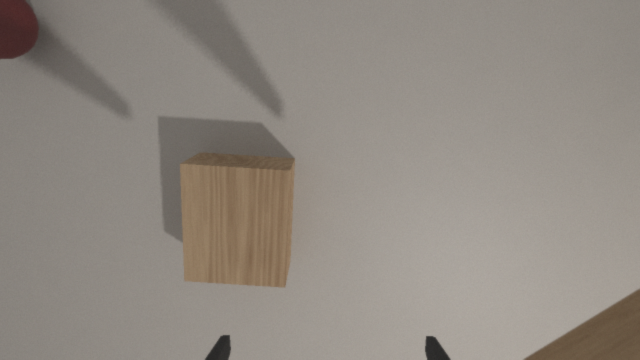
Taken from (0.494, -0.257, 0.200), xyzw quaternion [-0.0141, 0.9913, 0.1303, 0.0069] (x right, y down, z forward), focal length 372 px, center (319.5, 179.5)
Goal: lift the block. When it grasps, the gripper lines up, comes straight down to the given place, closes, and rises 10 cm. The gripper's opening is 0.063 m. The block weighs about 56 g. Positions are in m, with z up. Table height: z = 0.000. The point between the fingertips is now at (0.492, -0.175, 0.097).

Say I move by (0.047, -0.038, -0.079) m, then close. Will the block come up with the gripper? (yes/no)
yes
